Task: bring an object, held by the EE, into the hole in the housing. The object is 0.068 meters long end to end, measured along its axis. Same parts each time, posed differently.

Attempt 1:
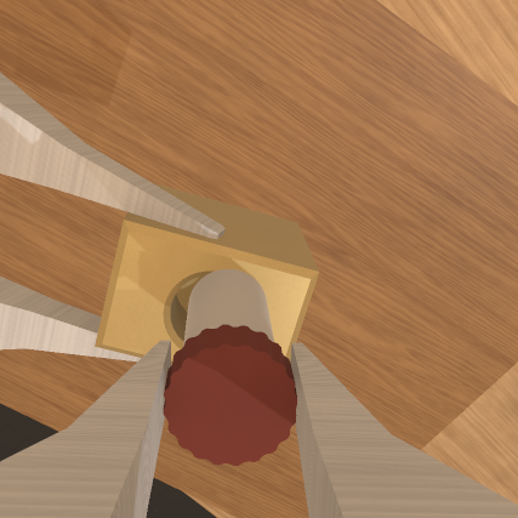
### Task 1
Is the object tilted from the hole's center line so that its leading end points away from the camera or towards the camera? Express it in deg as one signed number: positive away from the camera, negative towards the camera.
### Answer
0
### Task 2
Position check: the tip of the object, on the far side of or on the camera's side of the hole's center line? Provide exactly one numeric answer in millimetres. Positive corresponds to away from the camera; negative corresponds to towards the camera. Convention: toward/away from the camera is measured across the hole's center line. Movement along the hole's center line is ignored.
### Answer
-3.6
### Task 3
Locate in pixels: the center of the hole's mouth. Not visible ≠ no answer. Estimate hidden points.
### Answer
(210,316)
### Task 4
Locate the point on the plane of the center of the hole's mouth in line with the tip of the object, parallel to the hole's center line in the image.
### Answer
(227,305)

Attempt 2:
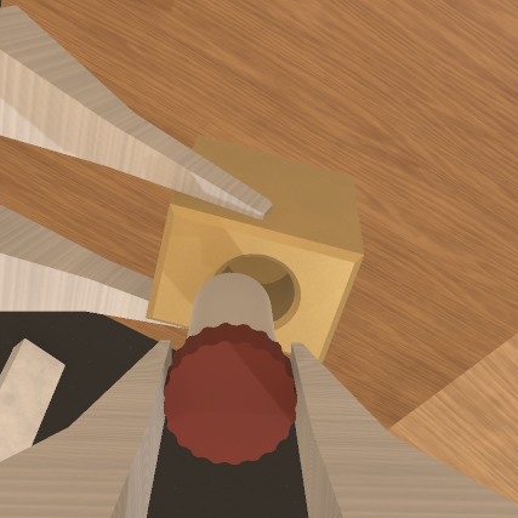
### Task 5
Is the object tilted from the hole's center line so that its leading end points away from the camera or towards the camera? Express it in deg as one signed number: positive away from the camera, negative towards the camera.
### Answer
13
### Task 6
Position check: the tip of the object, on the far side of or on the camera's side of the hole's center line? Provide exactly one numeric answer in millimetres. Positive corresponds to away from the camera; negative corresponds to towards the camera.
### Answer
1.0
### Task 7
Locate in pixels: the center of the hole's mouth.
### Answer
(254,295)
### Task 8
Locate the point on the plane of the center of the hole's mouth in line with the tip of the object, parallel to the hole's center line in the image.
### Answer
(234,294)

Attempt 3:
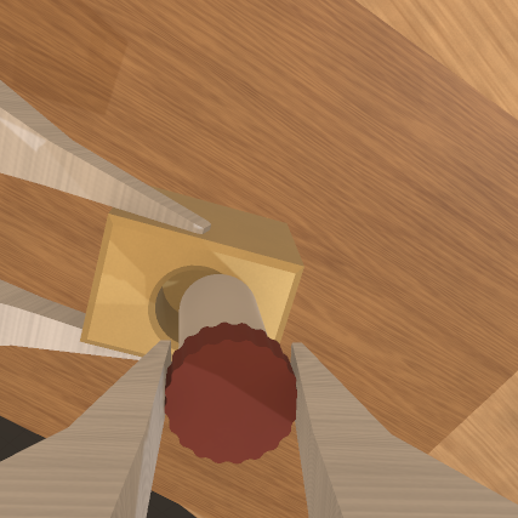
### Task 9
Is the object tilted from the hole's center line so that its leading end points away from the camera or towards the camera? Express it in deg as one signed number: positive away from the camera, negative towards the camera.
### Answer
1
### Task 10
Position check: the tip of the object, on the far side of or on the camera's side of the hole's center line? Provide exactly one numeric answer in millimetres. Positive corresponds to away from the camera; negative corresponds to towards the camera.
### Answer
-0.7
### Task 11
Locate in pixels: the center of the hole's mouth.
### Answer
(195,311)
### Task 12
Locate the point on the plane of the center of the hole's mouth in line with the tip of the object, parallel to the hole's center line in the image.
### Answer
(218,310)

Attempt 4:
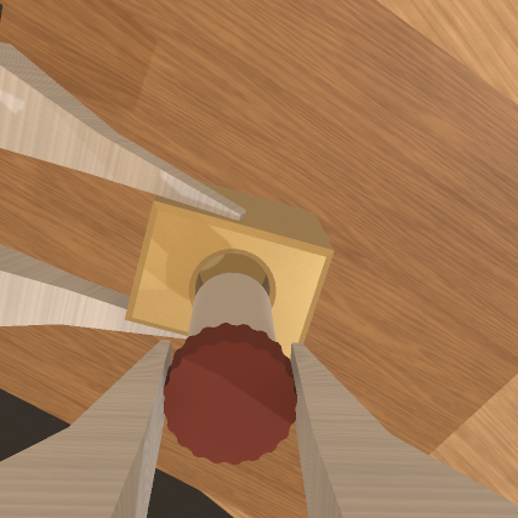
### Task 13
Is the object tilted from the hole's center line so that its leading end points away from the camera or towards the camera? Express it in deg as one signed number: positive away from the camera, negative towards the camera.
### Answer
0
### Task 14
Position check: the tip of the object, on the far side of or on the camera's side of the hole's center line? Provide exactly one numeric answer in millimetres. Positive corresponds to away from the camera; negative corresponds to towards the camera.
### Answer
0.0
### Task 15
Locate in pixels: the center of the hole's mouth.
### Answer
(232,291)
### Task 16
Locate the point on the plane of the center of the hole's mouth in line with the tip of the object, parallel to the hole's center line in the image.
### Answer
(232,291)

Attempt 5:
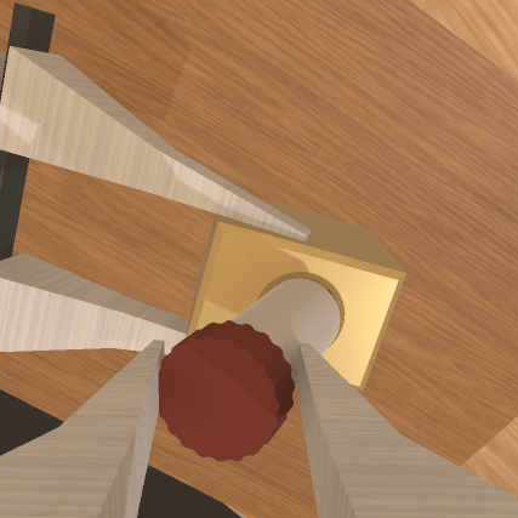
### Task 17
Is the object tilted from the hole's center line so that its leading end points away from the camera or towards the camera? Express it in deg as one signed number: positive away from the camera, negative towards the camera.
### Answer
7
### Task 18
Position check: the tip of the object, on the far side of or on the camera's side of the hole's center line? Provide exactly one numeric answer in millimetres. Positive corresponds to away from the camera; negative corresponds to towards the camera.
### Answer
-2.9
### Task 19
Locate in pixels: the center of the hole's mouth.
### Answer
(299,316)
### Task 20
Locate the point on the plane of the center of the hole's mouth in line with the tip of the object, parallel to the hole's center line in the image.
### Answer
(299,306)

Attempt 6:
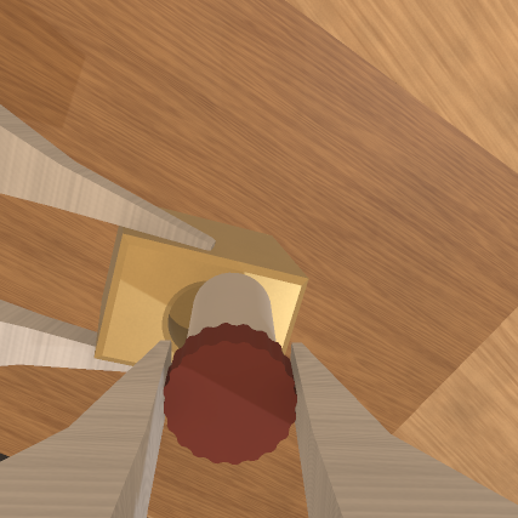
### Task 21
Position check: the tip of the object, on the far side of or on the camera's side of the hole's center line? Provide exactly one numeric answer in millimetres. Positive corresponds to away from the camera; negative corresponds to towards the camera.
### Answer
-5.3
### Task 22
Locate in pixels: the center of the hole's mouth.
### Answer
(207,324)
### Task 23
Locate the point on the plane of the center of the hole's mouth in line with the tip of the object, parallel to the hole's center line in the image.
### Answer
(228,300)

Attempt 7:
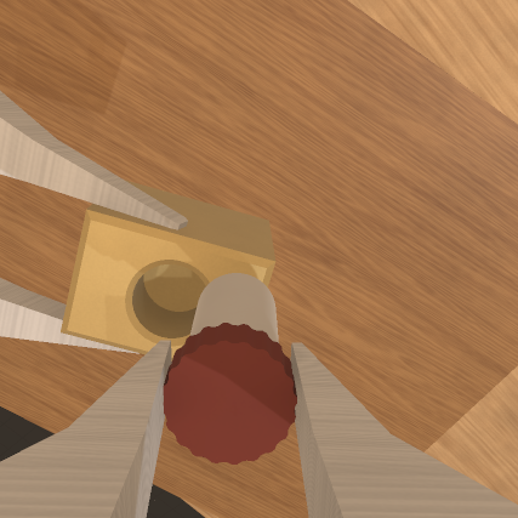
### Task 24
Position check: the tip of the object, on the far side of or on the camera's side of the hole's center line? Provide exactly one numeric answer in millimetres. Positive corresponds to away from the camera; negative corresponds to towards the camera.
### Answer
-4.8
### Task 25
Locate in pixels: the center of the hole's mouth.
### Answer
(170,303)
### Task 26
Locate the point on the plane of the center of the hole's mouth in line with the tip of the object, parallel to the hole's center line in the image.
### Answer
(236,301)

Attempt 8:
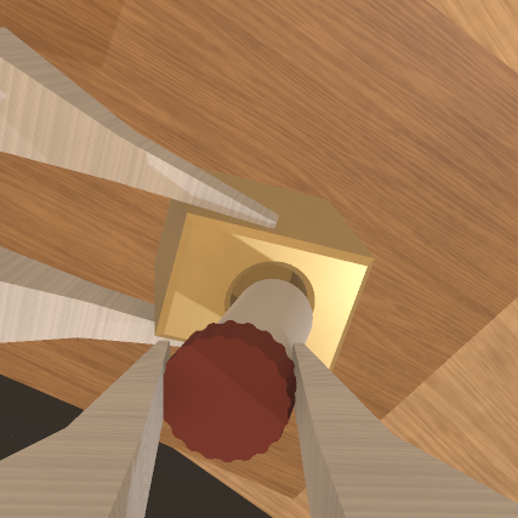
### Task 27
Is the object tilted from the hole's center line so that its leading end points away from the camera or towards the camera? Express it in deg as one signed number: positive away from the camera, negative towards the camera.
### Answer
14
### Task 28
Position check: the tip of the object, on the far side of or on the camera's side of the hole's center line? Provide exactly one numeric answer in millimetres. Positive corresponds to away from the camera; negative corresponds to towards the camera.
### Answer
0.2
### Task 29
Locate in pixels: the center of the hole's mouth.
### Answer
(269,304)
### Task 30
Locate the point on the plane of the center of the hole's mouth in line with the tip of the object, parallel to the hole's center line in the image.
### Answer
(269,304)
